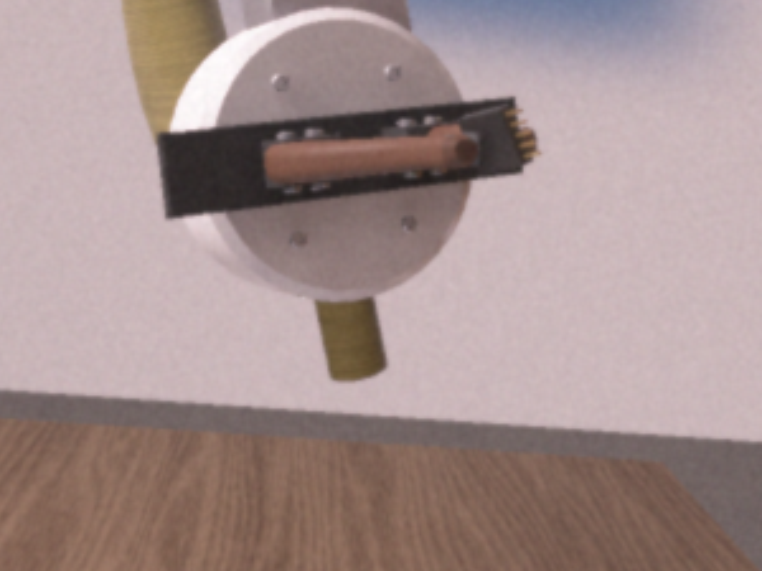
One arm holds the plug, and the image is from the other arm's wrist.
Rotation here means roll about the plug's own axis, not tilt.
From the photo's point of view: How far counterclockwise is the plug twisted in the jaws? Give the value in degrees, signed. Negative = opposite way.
18

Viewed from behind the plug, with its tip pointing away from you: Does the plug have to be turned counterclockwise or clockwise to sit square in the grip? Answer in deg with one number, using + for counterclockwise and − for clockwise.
18

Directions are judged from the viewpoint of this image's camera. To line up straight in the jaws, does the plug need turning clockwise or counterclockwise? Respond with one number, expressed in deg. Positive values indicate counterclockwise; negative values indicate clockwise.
-18

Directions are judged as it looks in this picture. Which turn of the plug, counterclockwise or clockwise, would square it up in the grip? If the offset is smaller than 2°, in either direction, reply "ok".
clockwise
